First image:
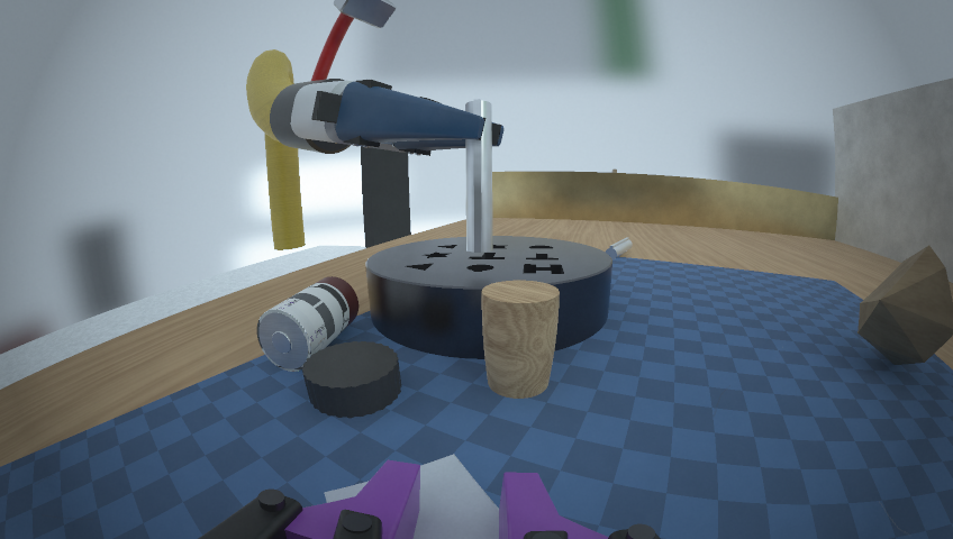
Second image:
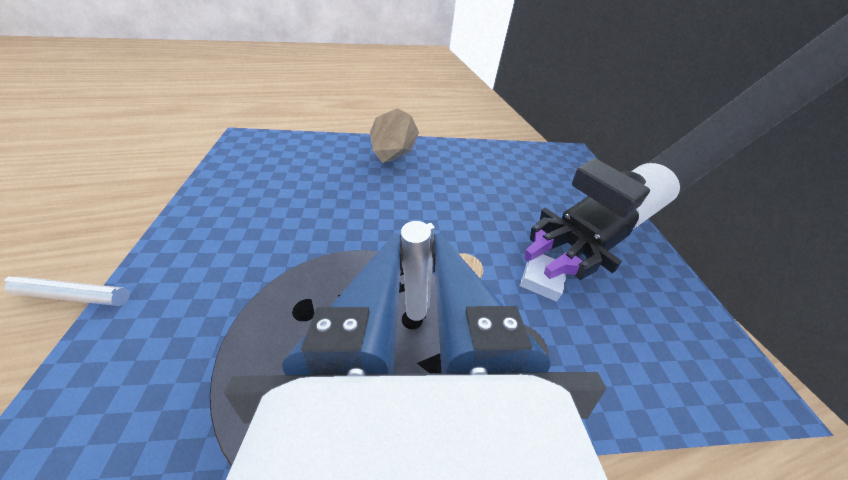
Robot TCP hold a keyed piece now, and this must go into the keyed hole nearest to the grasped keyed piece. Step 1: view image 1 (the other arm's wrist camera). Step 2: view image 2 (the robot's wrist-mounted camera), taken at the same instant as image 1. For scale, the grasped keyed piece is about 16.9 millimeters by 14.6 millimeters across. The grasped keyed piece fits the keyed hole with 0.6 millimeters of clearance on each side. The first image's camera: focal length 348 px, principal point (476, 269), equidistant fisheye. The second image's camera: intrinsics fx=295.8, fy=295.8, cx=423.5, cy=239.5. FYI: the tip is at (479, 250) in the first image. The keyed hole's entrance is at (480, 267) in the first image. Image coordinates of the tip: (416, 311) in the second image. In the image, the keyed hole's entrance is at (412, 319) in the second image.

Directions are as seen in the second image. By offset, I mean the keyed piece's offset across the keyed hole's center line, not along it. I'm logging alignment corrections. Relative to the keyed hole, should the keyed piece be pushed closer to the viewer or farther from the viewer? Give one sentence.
It should be pushed closer to the viewer.

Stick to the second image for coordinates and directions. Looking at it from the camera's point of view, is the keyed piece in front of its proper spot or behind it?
behind

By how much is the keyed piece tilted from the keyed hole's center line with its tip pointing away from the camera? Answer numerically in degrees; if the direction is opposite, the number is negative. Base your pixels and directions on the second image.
2

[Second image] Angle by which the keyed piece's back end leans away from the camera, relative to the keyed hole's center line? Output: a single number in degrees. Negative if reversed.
-2

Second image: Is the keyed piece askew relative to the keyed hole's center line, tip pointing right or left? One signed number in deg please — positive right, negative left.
4

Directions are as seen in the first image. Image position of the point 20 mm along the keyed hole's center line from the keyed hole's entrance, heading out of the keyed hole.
(479, 232)

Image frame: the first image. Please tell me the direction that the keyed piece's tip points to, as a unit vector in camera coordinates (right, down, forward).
[0.01, 0.99, 0.16]

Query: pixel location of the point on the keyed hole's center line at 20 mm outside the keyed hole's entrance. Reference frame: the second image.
(413, 305)

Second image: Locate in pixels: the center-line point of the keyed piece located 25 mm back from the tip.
(416, 292)

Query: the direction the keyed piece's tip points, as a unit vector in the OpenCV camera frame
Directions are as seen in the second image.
[-0.02, 0.66, 0.75]

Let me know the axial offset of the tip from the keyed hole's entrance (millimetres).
10

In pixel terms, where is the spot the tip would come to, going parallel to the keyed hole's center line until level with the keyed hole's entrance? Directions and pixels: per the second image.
(415, 318)

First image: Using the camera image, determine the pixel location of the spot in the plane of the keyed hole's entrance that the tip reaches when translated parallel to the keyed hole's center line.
(479, 268)
